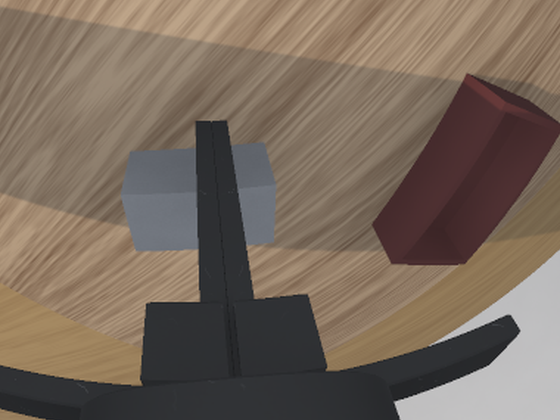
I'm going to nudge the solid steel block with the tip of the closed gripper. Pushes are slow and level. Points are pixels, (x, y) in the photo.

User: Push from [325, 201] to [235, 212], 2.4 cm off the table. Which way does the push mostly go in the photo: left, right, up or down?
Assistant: left

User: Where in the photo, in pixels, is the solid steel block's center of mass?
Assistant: [200, 198]

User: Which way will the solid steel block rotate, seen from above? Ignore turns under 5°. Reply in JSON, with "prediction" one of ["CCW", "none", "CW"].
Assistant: {"prediction": "none"}
